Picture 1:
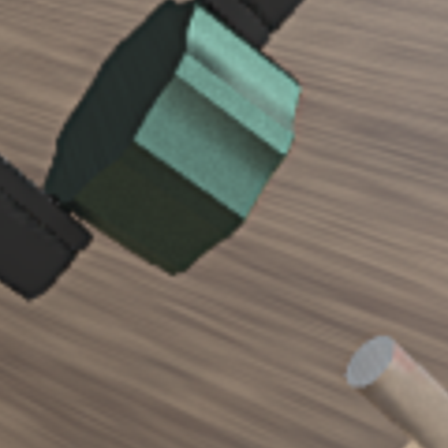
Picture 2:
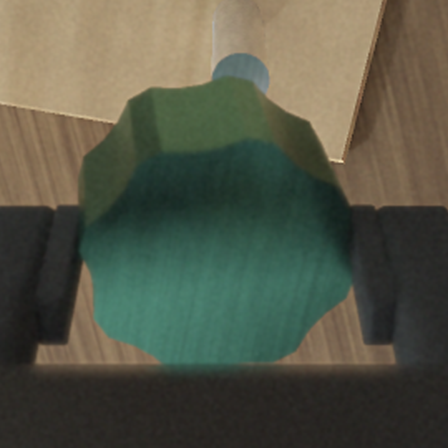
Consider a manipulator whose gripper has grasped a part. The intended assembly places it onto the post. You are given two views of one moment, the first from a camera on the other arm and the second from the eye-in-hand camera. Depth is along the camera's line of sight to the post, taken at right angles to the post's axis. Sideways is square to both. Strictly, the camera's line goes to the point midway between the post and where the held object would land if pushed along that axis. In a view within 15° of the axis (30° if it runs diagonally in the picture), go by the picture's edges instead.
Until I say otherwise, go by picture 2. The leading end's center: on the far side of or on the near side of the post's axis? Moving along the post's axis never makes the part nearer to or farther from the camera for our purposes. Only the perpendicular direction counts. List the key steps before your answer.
Picture 2: leading end at (203, 190), post at (240, 80)
Picture 1: leading end at (224, 175), post at (370, 361)
Let g be the gap along the axis, d the offset away from picture 2's camera, and s the offset to the right in picture 2
s ≈ -4.1 mm
In picture 2 it looks 10.6 mm out along the axis: 0.33 g + 0.94 d + 0.04 s = 10.6
In picture 1 it looks 24.4 mm out along the axis: 0.84 g + 0.55 d - 0.02 s = 24.4
Solving: g = 27.9 mm, d = 1.7 mm
=> Far side
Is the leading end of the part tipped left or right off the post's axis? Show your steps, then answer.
Leading end at (203, 190)
10 mm back along its center line: (215, 242)
If it were straight, that would be at (202, 236)
The difference has a component of 13.5 px right
At about 10.91 px/mm, that's 13.5 / 10.91 = 1.2 mm
Its rear end leans asin(1.2 / 10) = 7° that way, so its leading end points left
=> Left
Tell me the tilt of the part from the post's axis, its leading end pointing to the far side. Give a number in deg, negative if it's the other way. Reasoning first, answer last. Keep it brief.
Leading end at (203, 190)
10 mm back along its center line: (215, 242)
If it were straight, that would be at (202, 236)
The difference has a component of 7.0 px to the far side
At about 9.69 px/mm, that's 7.0 / 9.69 = 0.7 mm
Its rear end leans asin(0.7 / 10) = 4° that way, so its leading end points to the near side
=> -4
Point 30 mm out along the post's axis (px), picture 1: (190, 196)
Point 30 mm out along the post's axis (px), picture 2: (245, 182)
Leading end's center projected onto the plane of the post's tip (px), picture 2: (207, 95)
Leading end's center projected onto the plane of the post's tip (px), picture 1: (387, 329)
